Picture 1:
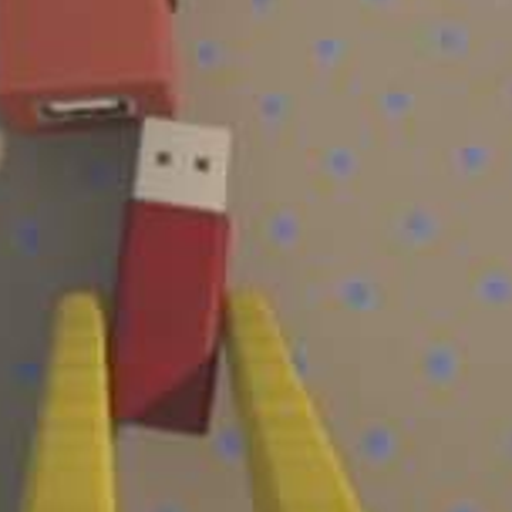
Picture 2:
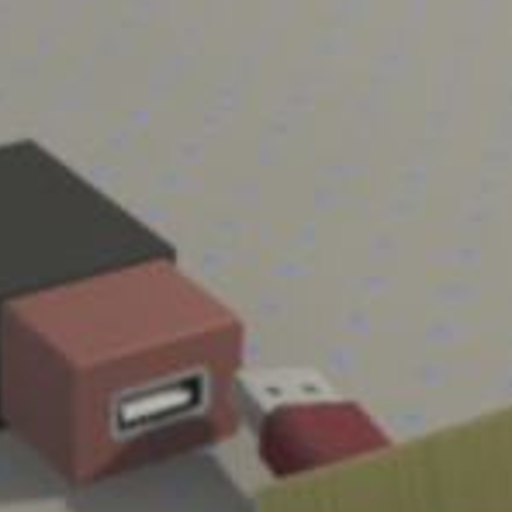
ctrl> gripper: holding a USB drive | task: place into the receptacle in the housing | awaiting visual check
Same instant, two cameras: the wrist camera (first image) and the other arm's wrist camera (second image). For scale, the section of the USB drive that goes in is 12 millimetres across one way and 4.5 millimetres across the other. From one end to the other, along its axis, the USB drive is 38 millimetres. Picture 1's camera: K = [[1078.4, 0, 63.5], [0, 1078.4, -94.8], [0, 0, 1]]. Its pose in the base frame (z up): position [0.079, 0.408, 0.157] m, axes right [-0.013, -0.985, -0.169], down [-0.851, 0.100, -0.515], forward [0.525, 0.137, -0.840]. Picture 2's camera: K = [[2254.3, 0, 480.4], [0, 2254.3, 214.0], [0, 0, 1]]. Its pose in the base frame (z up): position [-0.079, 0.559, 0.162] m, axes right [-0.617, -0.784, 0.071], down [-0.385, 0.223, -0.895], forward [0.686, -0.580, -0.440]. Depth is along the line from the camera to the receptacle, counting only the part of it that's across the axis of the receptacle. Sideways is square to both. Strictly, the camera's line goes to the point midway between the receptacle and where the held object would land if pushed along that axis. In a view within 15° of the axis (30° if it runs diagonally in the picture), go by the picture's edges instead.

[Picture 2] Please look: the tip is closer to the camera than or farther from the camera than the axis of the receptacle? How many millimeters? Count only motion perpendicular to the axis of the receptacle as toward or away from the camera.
Farther, 9.3 mm

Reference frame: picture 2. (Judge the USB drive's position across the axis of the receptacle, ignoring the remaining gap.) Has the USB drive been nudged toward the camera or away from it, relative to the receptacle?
Away from it

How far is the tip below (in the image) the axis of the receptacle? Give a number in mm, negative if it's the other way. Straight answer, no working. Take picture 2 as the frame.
-10.8

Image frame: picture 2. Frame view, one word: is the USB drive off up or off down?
up

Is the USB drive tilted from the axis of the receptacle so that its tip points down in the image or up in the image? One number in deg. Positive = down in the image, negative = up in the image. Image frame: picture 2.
-8

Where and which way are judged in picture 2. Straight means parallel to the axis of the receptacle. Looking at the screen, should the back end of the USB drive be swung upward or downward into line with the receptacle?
upward

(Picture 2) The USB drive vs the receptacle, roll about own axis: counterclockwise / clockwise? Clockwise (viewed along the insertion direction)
Clockwise

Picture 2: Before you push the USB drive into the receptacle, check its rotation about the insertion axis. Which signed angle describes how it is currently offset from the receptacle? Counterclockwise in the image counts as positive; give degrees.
-10°

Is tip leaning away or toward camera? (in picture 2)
away
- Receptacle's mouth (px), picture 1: [84, 109]
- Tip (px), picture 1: [185, 126]
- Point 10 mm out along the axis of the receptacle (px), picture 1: [86, 177]
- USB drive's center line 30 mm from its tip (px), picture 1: [161, 353]
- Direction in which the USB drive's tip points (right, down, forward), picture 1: [0.16, -0.86, 0.49]
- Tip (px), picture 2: [270, 383]
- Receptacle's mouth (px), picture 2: [160, 402]
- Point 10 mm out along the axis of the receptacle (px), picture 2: [201, 437]
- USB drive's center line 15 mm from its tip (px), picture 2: [318, 441]
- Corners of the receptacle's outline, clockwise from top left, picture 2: [117, 398], [202, 372], [202, 406], [117, 433]
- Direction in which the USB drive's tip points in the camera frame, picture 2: [-0.47, -0.43, 0.77]
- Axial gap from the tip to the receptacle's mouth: 3.9 mm
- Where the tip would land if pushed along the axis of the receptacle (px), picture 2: [254, 370]
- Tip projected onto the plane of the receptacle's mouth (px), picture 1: [183, 100]
